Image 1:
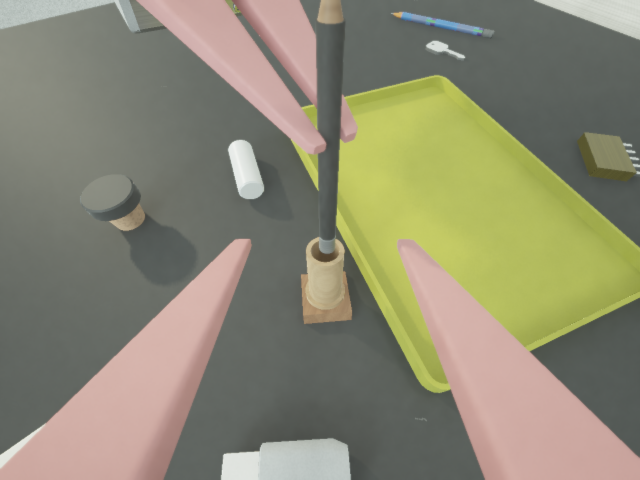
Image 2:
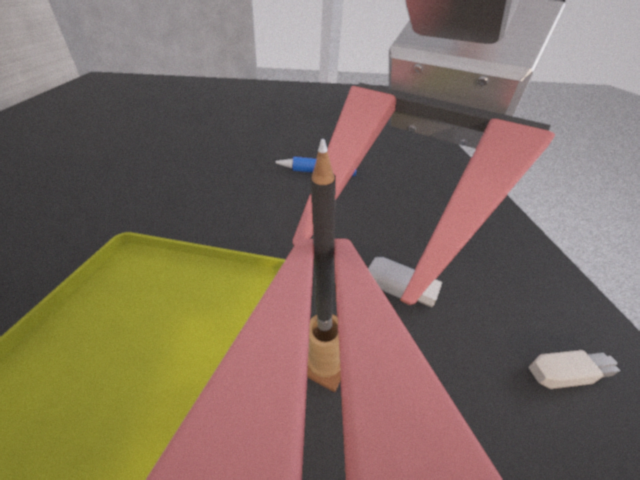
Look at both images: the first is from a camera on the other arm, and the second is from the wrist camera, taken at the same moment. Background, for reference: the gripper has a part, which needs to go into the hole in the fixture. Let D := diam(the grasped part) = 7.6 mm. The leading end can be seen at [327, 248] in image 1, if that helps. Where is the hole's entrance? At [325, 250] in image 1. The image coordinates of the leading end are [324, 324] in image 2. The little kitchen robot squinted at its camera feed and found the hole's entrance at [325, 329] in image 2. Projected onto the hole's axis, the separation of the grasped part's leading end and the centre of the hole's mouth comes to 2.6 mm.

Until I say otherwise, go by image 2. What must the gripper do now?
It's lined up and straight, so slide it straight in.
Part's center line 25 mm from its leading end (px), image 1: [327, 210]
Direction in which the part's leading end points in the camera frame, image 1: [0.01, 0.66, 0.75]
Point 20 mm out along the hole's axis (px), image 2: [325, 309]
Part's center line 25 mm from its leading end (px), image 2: [324, 298]
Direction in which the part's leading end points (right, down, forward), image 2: [0.02, 0.68, 0.74]
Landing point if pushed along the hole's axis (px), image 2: [324, 326]
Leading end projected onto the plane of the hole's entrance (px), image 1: [327, 252]
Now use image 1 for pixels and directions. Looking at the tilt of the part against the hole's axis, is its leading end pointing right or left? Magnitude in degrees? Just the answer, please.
0°
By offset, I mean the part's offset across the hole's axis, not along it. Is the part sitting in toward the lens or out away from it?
in
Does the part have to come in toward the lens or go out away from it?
out
